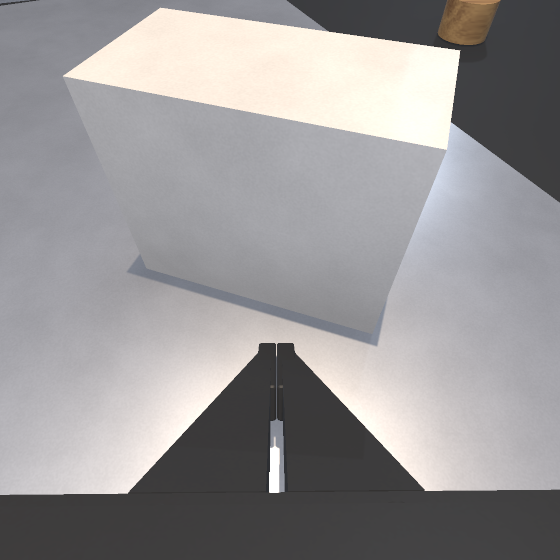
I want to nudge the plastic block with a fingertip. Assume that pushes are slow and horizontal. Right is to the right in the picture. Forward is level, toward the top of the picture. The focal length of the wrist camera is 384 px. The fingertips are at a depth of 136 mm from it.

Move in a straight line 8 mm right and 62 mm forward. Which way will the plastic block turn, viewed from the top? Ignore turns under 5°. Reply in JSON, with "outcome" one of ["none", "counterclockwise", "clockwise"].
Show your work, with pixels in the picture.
The push goes from [276, 356] to [294, 230].
In the picture, it goes mostly up.
The center of mass is at [272, 180]. Projected to the push's height, it's at [273, 246].
The push's line passes right of the center of mass.
Pushing up, right of the center of mass, turns it counterclockwise.
Answer: {"outcome": "counterclockwise"}
